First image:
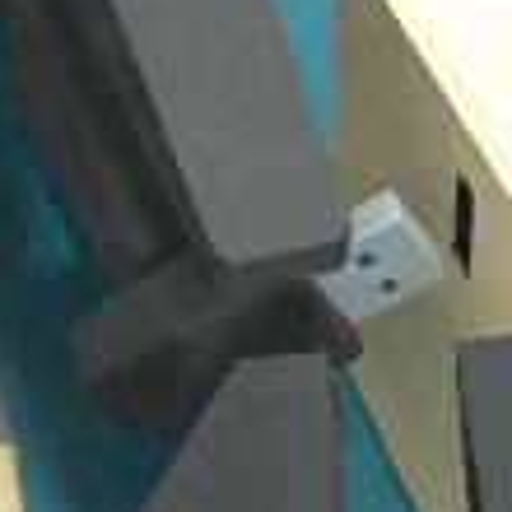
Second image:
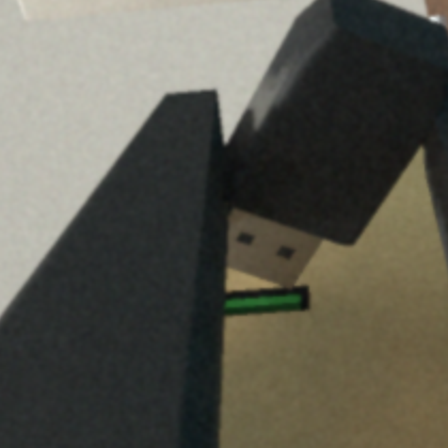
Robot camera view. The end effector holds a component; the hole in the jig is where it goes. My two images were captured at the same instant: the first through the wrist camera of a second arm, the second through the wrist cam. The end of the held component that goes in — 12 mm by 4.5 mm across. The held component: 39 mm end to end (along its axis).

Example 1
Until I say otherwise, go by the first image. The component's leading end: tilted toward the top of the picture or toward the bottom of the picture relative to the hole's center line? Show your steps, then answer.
Leading end at (419, 234)
30 mm back along its center line: (180, 354)
If it were straight, that would be at (148, 300)
The difference has a component of 61.5 px toward the bottom of the picture
At about 9.44 px/mm, that's 61.5 / 9.44 = 6.5 mm
Its tail end leans asin(6.5 / 30) = 13° that way, so its leading end points toward the top of the picture
Final answer: up
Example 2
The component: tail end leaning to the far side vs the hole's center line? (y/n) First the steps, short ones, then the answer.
If it were straight, the component would be seen about 73° from end-on
It's seen about 101° from end-on
Its tail end leans 101 - 73 = 28° to the far side, so its leading end points to the near side
Final answer: yes
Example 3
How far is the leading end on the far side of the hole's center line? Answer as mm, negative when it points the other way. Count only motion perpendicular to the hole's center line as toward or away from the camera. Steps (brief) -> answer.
The first image: leading end at (419, 234), hole at (463, 225)
The second image: leading end at (247, 261), hole at (261, 301)
Let g be the gap along the axis, d the offset away from the first image's camera, and s the offset downward in the first image
s ≈ -0.2 mm
In the first image it looks 4.8 mm out along the axis: 0.95 g + 0.32 d = 4.8
In the second image it looks 4.8 mm out along the axis: 0.78 g - 0.47 d + 0.42 s = 4.8
Solving: g = 5.5 mm, d = -1.3 mm
Final answer: -1.3
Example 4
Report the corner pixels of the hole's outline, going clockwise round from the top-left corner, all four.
(458, 168), (476, 198), (469, 280), (452, 251)
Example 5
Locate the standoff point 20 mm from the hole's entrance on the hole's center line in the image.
(288, 268)
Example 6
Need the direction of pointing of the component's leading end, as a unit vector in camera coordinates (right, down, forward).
[0.86, -0.46, -0.24]
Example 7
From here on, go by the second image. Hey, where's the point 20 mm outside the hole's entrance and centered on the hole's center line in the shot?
(243, 164)
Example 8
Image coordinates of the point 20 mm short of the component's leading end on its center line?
(315, 150)
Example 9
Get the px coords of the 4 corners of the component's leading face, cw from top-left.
(204, 233), (291, 263), (291, 290), (201, 260)
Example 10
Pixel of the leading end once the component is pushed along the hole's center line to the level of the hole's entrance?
(252, 297)
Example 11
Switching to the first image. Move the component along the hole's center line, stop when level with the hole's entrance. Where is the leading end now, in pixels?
(467, 222)
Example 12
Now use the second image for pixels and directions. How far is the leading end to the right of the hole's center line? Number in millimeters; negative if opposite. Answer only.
-1.0
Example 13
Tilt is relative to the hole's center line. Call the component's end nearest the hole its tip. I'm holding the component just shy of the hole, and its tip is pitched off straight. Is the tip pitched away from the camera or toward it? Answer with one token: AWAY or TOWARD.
AWAY
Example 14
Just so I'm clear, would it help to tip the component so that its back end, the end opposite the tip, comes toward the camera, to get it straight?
No
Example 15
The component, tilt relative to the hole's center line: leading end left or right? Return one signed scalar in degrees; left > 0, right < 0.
28
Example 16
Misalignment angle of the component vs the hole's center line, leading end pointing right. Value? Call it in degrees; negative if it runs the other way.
-28
